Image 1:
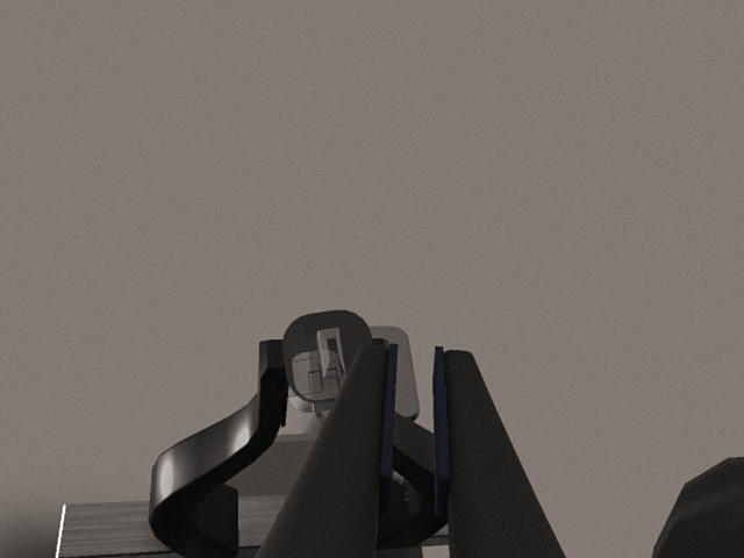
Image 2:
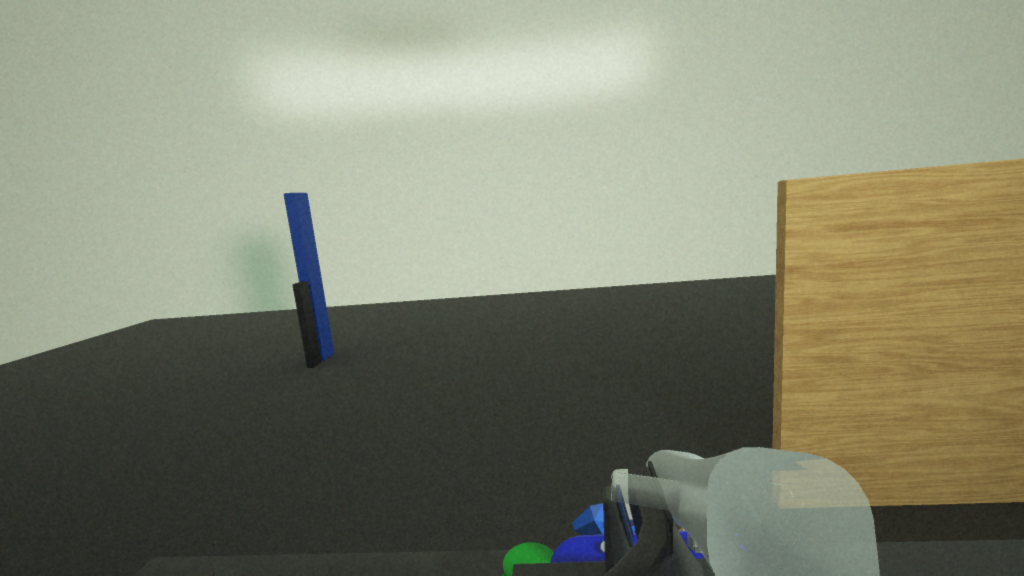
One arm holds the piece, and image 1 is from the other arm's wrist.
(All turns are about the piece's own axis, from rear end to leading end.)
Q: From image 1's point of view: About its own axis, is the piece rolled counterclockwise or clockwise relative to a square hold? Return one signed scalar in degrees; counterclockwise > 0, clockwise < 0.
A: 7

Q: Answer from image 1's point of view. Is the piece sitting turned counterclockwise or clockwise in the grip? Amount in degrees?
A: counterclockwise, 7°

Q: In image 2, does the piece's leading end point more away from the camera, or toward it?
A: away
